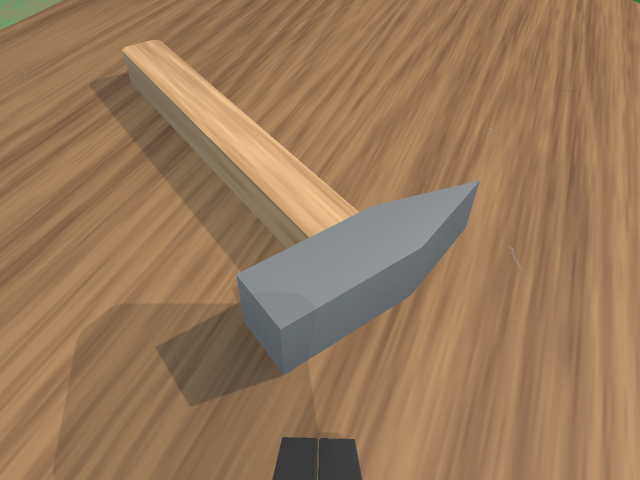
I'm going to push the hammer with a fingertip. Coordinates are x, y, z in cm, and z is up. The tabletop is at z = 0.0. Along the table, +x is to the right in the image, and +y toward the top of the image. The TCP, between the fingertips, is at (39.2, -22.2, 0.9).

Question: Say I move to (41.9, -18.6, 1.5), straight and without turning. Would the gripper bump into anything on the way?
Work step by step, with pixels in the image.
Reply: Path of the gripper's tip: (318, 455) to (416, 316)
Height above the table: 0.9 cm to 1.5 cm
Nothing is in the way.
Answer: No

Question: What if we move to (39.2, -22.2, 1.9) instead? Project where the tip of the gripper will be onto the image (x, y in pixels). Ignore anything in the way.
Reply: (318, 436)
